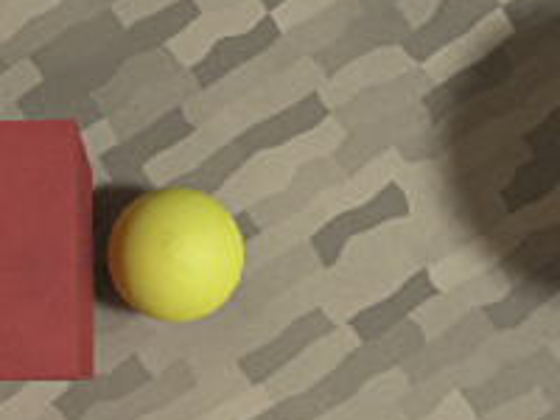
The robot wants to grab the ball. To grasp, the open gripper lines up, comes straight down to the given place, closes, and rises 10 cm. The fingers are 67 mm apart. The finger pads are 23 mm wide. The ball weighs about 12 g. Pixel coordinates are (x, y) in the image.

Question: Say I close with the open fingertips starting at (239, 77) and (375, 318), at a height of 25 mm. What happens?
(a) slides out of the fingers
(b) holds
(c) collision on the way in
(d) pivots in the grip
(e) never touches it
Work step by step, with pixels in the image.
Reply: Way in: clear.
Between the pads: nothing. They close 8 mm to the side of it.
Answer: e
